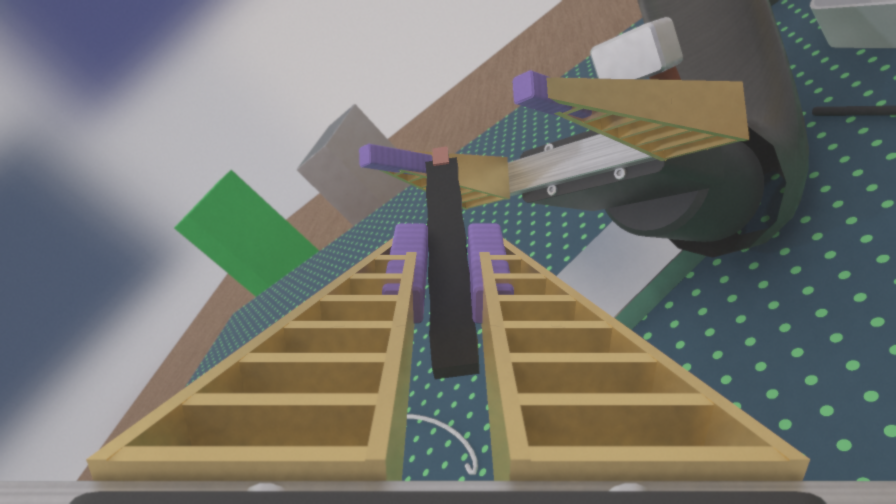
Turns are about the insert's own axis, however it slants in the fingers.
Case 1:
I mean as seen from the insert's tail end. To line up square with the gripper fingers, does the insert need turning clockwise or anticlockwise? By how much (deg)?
clockwise, 8 degrees

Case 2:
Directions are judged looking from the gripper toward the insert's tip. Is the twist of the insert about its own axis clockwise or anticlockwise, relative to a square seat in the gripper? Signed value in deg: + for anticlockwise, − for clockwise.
8

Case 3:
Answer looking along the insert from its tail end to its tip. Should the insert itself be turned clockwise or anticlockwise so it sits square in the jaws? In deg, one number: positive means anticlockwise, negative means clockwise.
-8

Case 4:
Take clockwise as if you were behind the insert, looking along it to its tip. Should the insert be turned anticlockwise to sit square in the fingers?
no
